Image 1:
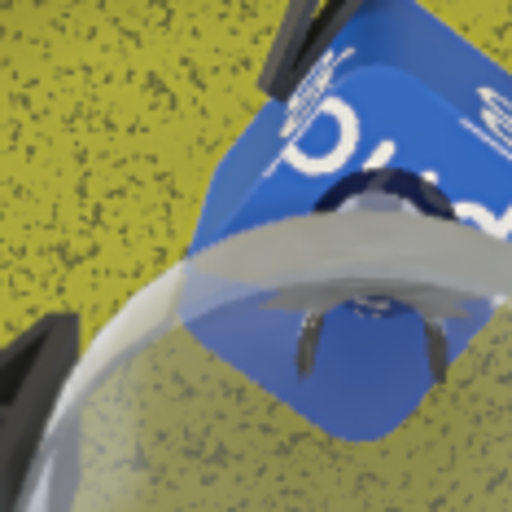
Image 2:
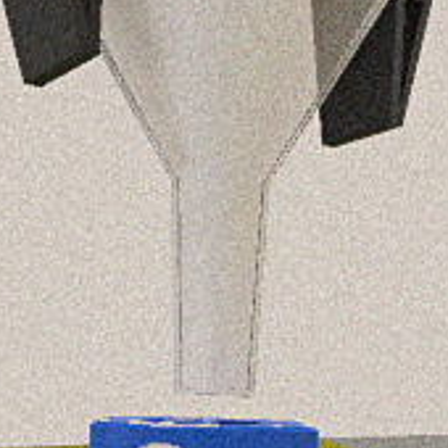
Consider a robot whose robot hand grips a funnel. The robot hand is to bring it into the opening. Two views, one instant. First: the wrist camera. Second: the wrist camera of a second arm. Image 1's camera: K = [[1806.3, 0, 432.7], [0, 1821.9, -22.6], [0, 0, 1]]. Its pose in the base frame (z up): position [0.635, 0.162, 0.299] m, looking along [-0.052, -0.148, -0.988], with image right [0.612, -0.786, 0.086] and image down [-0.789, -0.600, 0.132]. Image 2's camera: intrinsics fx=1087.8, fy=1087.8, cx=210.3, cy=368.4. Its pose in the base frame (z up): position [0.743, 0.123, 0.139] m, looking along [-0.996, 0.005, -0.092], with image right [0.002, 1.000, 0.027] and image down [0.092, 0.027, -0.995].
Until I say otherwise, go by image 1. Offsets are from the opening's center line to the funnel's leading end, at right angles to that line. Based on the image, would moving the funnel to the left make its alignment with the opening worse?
Yes
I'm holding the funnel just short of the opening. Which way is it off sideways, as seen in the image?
Left.
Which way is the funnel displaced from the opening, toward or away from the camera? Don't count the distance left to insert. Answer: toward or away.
toward
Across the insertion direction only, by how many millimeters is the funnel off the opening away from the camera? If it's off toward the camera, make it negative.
-1.4 mm
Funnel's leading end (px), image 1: (377, 241)
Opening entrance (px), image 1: (384, 242)
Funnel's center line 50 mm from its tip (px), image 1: (367, 484)
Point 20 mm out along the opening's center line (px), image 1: (381, 321)
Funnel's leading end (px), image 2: (214, 394)
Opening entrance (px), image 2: (202, 421)
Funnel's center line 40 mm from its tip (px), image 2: (223, 92)
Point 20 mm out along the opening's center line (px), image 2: (206, 270)
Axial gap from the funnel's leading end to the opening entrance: 3.5 mm
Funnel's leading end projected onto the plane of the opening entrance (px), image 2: (213, 421)
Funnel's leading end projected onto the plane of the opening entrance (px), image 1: (377, 229)
